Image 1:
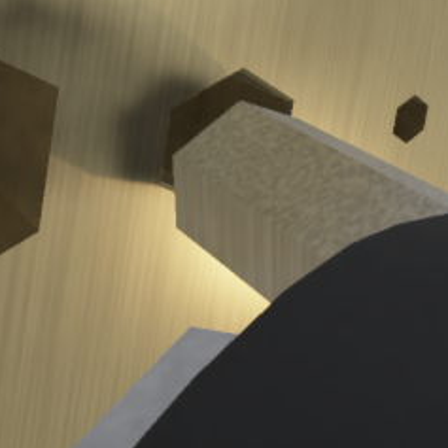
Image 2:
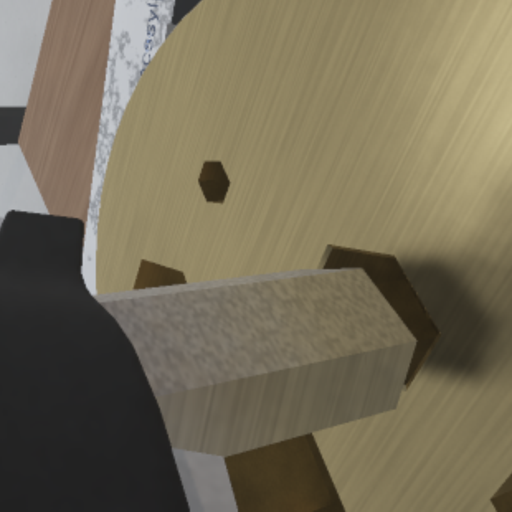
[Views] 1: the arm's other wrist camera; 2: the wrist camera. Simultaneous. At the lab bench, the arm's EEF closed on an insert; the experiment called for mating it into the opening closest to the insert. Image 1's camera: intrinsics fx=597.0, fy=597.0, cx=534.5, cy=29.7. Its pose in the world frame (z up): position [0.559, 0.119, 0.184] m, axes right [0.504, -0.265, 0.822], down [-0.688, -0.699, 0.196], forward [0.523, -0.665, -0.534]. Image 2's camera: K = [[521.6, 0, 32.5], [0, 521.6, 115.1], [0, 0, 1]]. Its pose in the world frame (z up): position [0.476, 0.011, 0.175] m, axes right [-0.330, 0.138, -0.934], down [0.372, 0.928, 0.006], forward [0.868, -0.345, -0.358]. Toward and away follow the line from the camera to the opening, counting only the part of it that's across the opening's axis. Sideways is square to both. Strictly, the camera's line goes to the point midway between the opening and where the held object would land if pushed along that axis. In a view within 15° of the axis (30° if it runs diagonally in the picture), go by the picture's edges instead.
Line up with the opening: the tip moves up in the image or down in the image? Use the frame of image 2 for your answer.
Up
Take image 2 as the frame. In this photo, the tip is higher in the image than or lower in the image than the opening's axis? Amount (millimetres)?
Lower, 3.4 mm
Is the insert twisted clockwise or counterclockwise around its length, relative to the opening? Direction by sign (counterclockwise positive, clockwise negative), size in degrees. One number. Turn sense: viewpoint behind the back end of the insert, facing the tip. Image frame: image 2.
11
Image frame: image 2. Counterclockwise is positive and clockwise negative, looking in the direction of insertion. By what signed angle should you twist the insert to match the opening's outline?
-11°
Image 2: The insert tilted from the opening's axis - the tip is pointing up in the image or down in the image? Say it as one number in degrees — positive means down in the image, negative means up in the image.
1
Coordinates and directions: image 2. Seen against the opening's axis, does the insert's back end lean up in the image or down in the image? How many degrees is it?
Up, 1°
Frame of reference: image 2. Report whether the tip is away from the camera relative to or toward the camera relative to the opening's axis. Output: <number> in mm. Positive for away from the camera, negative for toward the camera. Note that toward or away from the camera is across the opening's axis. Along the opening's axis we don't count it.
-4.8
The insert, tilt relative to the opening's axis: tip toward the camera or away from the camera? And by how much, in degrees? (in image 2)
Away, 1°
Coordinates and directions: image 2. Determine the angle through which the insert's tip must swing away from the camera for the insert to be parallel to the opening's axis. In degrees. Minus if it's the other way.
-1
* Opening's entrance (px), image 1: [232, 139]
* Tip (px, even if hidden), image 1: [239, 167]
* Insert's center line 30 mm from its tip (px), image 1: [323, 220]
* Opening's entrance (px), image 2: [363, 312]
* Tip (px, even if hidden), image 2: [347, 332]
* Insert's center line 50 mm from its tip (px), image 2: [166, 366]
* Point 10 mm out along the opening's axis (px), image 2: [334, 318]
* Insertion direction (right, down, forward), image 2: [0.93, -0.01, 0.36]
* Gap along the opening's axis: 13.2 mm
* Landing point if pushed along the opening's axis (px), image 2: [387, 323]
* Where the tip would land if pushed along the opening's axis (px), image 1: [208, 149]
